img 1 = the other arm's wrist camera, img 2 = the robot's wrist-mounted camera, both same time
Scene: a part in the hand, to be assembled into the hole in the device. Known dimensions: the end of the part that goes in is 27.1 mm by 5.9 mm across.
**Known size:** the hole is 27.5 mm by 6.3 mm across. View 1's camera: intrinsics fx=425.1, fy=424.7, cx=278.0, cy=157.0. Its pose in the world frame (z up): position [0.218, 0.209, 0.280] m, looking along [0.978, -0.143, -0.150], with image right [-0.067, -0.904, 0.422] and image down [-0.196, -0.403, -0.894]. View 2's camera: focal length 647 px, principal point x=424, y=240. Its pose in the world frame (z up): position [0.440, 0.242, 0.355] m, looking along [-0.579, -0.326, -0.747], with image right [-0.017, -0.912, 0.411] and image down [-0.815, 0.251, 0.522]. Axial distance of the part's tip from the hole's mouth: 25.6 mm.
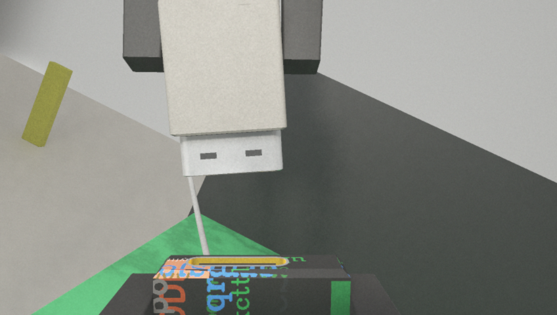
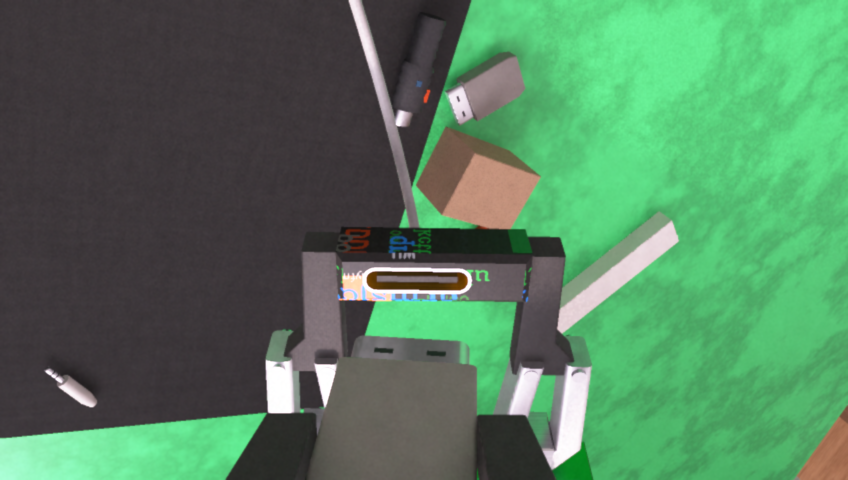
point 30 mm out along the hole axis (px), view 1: x=237, y=155
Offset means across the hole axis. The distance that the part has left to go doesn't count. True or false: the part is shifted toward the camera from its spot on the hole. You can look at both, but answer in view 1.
True
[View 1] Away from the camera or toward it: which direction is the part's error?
Toward the camera.
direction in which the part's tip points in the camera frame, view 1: [0.06, 0.99, 0.12]
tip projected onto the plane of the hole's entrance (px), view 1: x=233, y=263
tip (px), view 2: x=411, y=347
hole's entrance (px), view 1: x=237, y=261
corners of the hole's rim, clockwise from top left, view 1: x=190, y=257, x=285, y=257, x=286, y=265, x=186, y=265
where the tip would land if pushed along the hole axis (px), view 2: x=413, y=286
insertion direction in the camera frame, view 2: [0.00, -0.49, 0.87]
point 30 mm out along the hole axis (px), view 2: x=416, y=353
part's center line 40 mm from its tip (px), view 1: x=221, y=21
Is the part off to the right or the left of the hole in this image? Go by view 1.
The left
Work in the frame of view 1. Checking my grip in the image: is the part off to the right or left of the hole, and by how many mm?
Left, 1.2 mm
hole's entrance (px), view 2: x=417, y=280
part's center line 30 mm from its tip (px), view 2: x=398, y=446
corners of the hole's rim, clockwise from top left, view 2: x=365, y=270, x=468, y=271, x=467, y=291, x=366, y=290
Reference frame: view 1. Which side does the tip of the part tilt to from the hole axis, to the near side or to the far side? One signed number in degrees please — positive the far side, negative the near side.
1
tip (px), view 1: x=233, y=172
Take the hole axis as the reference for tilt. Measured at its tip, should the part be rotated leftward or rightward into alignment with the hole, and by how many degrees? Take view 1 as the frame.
Leftward, 4°
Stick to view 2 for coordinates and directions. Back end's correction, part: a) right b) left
a
